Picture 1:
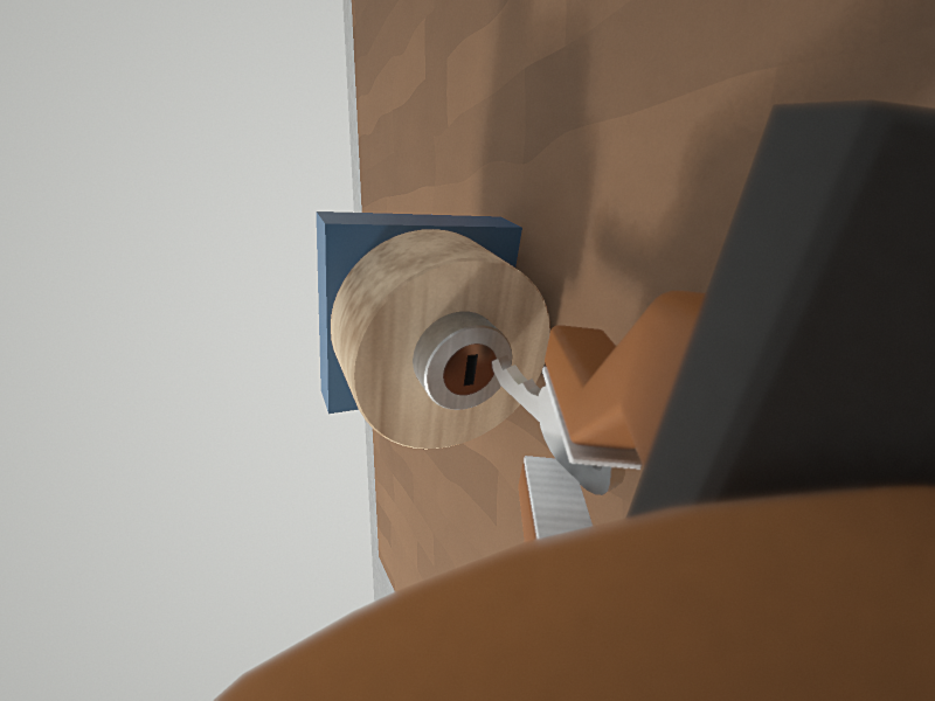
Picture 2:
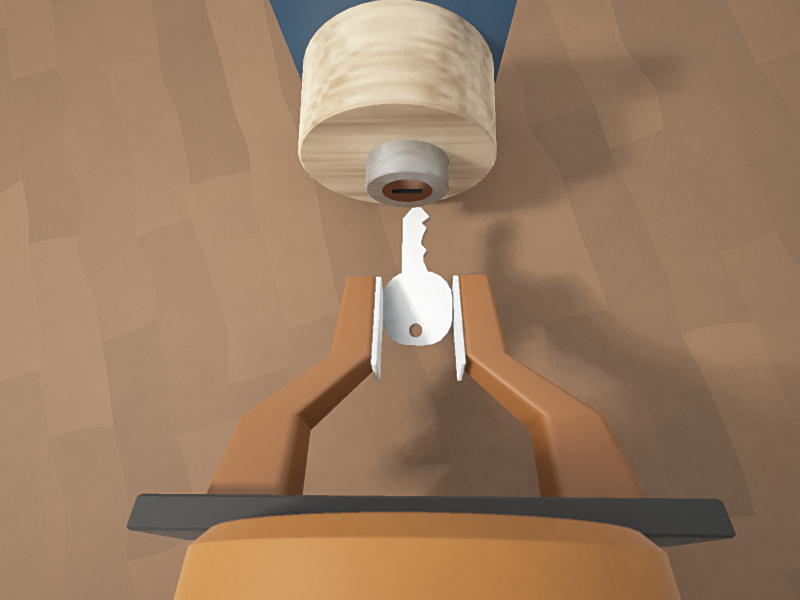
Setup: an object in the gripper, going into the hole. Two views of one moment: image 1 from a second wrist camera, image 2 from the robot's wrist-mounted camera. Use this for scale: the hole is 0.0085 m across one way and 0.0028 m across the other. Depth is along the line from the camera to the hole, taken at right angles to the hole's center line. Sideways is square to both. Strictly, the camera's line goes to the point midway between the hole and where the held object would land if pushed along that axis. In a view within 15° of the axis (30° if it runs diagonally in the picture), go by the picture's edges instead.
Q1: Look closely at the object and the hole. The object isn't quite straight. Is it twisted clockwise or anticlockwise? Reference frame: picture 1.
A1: anticlockwise
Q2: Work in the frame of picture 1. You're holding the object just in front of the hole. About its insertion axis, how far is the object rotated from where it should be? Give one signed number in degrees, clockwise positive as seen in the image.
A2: -16°
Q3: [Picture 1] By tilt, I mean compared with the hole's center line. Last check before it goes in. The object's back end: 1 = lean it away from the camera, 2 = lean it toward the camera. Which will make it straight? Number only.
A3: 2
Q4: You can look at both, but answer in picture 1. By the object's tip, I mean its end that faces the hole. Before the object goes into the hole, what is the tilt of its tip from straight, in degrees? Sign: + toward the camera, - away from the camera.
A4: +3°
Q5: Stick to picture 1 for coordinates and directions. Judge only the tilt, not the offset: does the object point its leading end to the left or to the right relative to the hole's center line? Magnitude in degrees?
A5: Left, 3°
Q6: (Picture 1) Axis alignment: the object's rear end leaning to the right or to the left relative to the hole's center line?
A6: Right
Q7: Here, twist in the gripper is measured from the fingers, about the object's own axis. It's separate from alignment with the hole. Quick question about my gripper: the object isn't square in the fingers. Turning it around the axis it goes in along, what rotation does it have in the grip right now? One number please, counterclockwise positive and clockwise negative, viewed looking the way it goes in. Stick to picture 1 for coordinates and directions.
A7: 16°
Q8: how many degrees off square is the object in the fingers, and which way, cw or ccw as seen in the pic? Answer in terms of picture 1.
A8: 16° ccw
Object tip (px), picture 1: (497, 363)
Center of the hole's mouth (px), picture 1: (470, 370)
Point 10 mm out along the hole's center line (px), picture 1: (489, 392)
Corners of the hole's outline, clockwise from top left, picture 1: (467, 355), (478, 353), (473, 384), (463, 386)
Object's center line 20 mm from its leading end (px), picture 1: (549, 409)
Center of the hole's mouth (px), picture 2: (407, 191)
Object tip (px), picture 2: (417, 209)
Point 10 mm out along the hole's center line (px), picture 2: (406, 225)
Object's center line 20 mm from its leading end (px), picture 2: (417, 277)
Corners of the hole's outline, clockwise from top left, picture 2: (391, 189), (422, 188), (422, 193), (392, 193)
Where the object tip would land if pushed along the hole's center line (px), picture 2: (417, 198)
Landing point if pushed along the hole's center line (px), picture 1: (490, 357)
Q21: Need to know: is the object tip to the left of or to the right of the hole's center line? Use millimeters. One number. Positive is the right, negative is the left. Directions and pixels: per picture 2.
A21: 3
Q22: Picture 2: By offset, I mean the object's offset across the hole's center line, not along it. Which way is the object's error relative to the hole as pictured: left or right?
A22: Right
